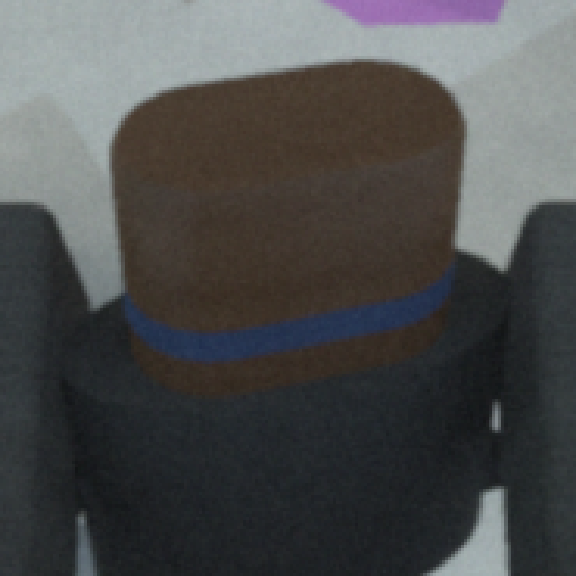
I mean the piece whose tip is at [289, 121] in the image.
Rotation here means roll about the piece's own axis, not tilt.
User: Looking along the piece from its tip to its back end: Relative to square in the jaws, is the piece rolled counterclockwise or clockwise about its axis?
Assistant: counterclockwise
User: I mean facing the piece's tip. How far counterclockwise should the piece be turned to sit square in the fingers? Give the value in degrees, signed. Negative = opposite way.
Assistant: -16
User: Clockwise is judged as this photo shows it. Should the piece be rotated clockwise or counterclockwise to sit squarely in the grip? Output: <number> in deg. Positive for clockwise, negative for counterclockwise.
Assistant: 16
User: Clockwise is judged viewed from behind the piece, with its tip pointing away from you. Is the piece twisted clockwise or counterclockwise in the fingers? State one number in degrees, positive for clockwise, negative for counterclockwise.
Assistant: 16
